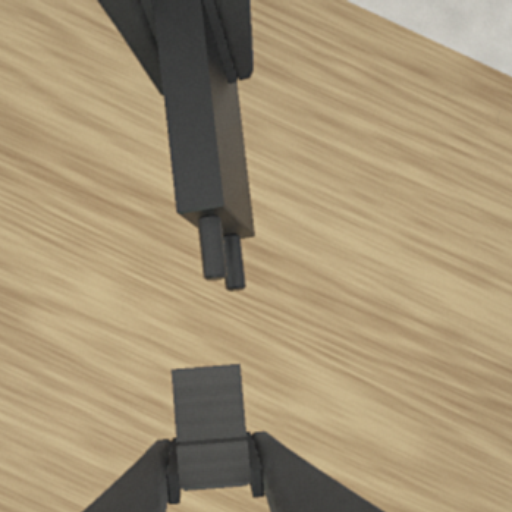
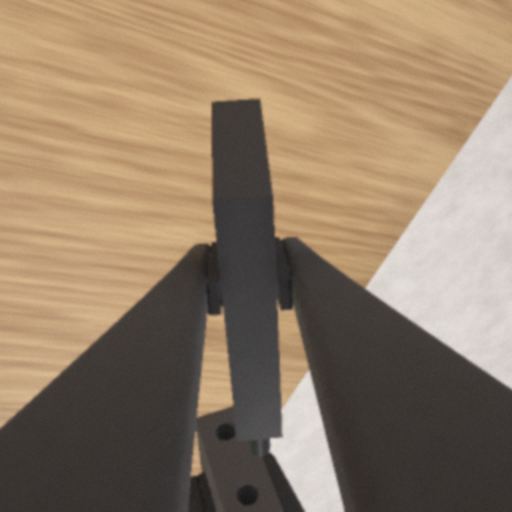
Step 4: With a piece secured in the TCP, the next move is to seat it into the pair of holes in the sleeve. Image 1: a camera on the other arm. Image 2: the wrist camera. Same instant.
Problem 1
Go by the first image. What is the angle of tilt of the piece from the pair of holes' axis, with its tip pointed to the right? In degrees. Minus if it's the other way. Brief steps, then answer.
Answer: Tip at (226,285)
50 mm back along its center line: (202,71)
If it were straight, that would be at (208,77)
The difference has a component of 6.2 px to the left
At about 4.29 px/mm, that's 6.2 / 4.29 = 1.4 mm
Its back end leans asin(1.4 / 50) = 2° that way, so its tip points to the right
=> 2

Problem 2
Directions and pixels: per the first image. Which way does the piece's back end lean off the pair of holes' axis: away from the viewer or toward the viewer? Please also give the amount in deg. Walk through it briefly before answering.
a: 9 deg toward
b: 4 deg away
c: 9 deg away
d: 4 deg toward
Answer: Tip at (226,285)
50 mm back along its center line: (202,71)
If it were straight, that would be at (208,77)
The difference has a component of 7.4 px toward the viewer
At about 2.39 px/mm, that's 7.4 / 2.39 = 3.1 mm
Its back end leans asin(3.1 / 50) = 4° that way, so its tip points away from the viewer
=> d

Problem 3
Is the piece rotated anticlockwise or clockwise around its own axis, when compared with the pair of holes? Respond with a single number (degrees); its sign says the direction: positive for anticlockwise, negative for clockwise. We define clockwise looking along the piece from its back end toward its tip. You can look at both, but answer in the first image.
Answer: -16

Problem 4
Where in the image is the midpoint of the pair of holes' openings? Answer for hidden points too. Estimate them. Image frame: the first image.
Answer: (206,373)

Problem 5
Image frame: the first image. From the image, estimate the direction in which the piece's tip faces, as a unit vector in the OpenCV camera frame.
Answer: [0.11, 0.99, -0.07]

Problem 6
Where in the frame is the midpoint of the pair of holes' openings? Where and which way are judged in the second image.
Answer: (235,460)

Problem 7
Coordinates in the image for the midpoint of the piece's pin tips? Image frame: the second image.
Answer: (257,411)

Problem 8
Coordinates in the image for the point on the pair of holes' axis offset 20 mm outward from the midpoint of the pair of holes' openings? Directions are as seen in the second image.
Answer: (231,410)

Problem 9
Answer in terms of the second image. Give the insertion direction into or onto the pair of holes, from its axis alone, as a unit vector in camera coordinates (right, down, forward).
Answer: [0.05, 0.87, 0.49]

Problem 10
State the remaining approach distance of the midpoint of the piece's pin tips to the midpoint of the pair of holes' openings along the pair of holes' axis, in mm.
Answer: 19.3 mm

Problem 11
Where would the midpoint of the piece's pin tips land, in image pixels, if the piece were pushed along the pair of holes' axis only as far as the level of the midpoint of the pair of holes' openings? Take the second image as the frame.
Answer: (260,460)

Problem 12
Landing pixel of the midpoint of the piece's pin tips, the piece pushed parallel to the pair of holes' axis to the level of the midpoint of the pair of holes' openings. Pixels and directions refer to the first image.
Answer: (233,370)
